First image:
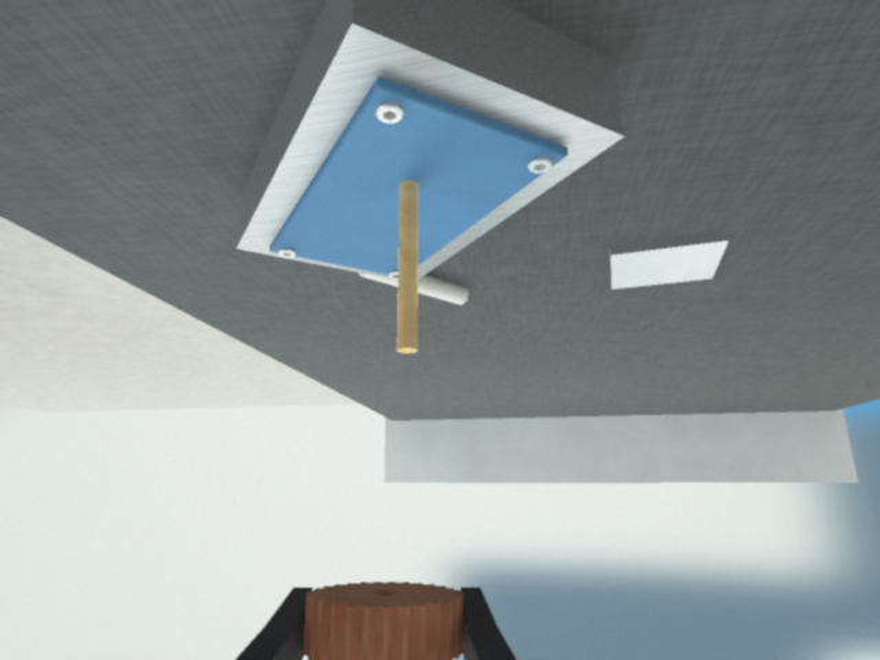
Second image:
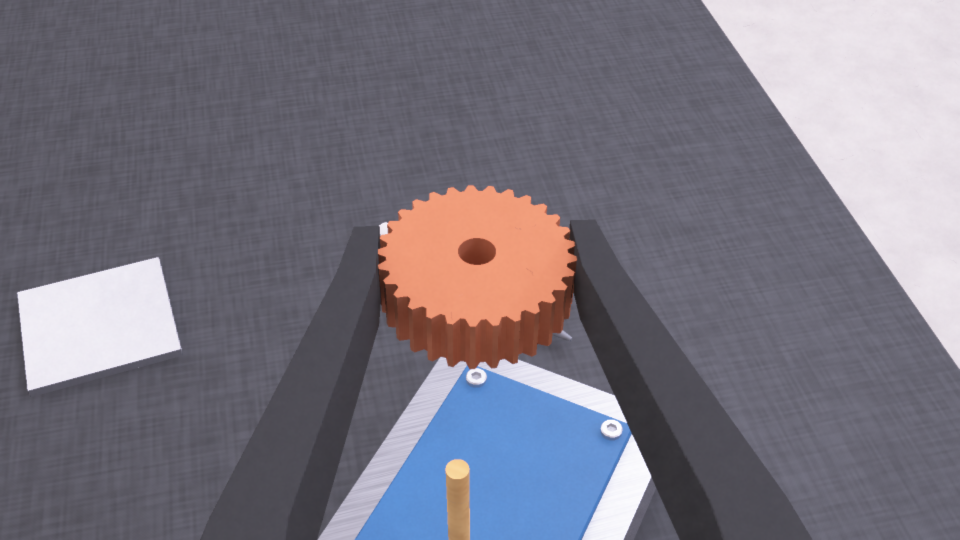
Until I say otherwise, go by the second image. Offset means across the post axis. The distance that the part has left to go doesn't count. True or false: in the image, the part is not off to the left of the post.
True
